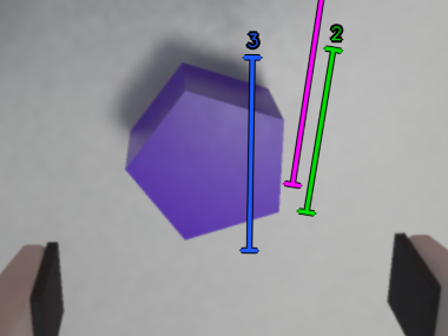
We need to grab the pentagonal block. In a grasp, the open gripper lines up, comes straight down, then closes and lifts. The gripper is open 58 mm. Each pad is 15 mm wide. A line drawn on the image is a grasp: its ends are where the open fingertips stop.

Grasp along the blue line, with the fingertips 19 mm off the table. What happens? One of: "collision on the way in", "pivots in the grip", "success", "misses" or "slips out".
success
